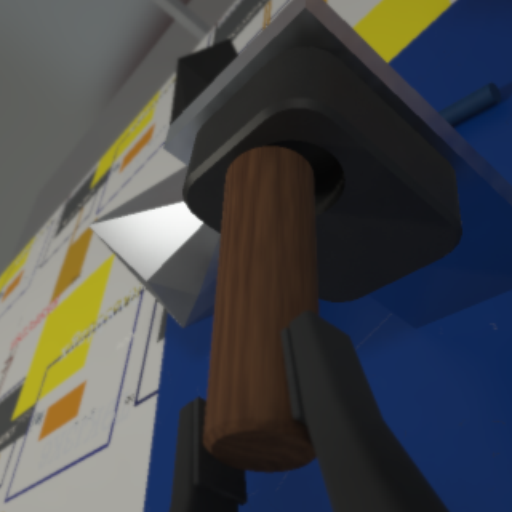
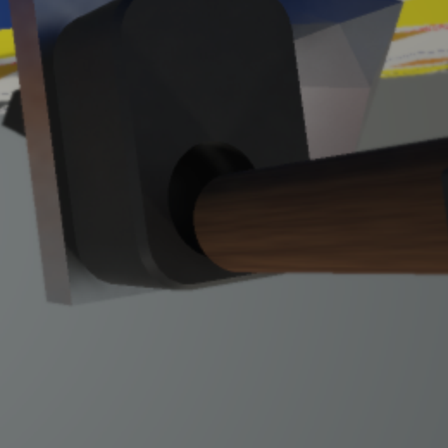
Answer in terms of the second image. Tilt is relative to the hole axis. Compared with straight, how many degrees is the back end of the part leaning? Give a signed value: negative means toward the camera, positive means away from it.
-3°

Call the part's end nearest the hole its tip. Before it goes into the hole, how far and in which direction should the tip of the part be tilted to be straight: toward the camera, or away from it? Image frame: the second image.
3° toward the camera

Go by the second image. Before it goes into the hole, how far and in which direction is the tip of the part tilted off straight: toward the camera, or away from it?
3° away from the camera

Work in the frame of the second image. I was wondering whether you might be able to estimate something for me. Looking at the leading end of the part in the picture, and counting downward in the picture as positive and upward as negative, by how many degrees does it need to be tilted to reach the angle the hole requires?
-3°

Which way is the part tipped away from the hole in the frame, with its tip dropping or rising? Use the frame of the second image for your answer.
dropping

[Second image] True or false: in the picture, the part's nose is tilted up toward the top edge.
False

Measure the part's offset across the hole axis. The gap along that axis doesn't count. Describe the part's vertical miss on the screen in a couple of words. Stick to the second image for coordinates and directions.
Too far down

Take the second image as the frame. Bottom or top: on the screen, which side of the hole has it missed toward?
bottom

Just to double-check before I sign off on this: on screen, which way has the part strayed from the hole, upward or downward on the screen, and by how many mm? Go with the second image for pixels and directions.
Downward, 4.5 mm

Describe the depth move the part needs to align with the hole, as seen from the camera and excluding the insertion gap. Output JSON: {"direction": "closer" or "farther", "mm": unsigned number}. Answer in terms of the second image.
{"direction": "closer", "mm": 2.1}

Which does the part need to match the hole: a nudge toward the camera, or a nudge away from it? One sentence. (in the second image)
It needs a nudge toward the camera.
